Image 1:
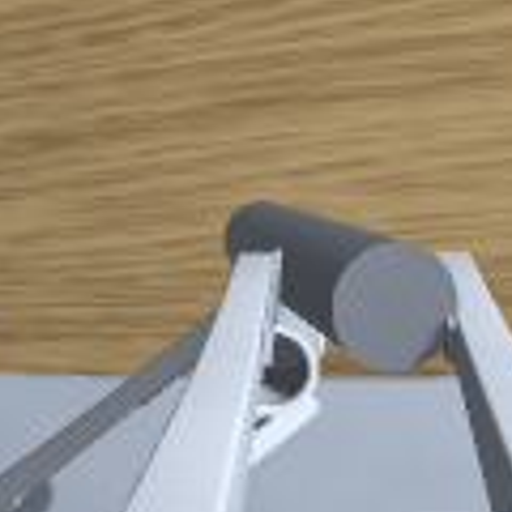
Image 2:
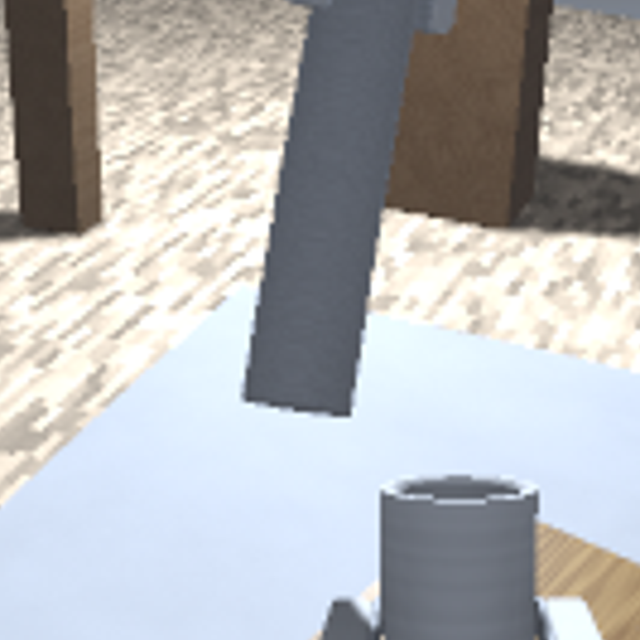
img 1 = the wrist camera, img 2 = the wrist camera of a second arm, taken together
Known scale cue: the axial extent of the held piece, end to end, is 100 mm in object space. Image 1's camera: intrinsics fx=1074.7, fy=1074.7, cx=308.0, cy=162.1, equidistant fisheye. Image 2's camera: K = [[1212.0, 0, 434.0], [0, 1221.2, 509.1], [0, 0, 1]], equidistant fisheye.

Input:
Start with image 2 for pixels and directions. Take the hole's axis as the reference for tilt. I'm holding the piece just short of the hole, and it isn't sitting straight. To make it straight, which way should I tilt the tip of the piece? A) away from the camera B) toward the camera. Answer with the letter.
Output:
A

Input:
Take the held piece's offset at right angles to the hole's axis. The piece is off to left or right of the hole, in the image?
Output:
Left

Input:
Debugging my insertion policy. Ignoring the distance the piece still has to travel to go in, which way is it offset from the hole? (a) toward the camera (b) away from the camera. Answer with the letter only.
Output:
b

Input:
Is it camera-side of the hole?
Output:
No.

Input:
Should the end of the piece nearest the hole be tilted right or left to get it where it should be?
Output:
right
